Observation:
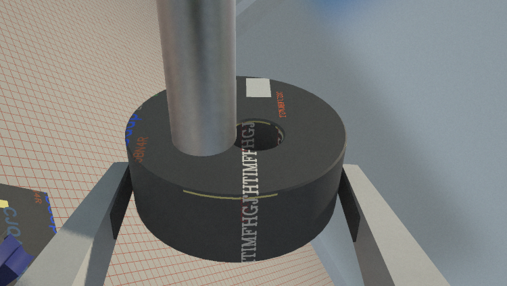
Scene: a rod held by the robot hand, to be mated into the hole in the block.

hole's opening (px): x=255, y=133
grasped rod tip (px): x=204, y=143
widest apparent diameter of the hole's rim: 55 px
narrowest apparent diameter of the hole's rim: 30 px
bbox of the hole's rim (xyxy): [228, 119, 283, 149]
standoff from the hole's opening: 11 mm
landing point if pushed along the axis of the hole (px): x=206, y=180
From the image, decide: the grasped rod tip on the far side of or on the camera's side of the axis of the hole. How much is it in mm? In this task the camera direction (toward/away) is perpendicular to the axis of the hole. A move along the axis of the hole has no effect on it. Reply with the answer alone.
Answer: camera's side, 21 mm
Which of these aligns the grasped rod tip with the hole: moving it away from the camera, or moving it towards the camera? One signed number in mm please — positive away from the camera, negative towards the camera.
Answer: 21
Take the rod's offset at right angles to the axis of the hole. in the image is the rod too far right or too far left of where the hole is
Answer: too far left
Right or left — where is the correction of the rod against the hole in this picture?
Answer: Right
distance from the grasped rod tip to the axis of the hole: 25 mm
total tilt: 2 degrees
